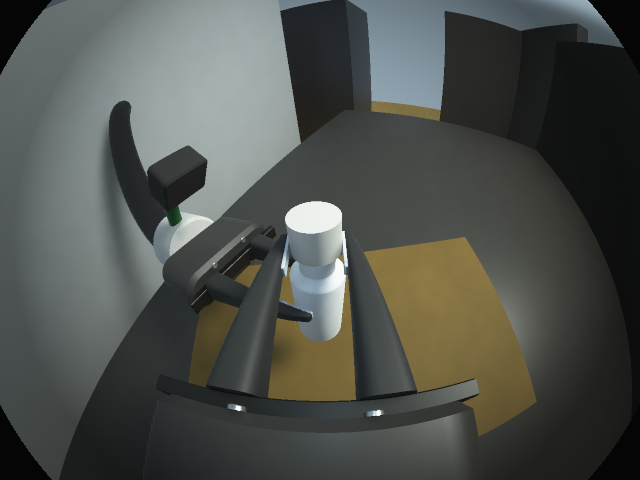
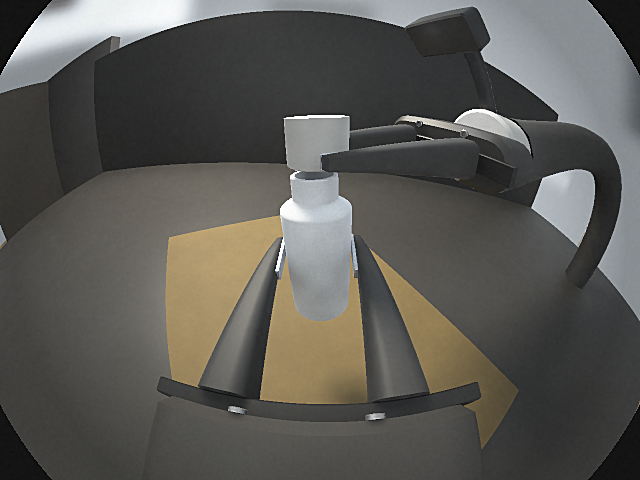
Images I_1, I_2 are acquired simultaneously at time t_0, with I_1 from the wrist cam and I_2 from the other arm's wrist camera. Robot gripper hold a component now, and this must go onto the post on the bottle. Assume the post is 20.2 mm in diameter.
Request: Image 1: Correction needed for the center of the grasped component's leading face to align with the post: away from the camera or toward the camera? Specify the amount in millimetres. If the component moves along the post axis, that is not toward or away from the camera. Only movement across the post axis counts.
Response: Away, 2.1 mm
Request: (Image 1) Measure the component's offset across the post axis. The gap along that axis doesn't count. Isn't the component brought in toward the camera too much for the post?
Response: Yes
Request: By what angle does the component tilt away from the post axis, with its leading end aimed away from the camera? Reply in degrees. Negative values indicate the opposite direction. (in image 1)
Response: 0
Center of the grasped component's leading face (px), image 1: [316, 248]
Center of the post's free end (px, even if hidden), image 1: [316, 252]
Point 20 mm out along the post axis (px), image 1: [315, 220]
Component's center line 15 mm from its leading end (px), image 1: [314, 224]
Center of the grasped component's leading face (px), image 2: [317, 163]
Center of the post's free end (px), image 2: [314, 174]
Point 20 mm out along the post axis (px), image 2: [311, 126]
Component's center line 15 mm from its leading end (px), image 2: [316, 128]
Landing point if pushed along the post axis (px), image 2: [318, 173]
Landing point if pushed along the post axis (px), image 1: [316, 254]
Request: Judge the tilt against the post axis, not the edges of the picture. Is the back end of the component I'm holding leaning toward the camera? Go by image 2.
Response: Yes.
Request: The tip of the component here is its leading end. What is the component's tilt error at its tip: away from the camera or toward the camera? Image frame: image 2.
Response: The tip is off by 2° away from the camera.
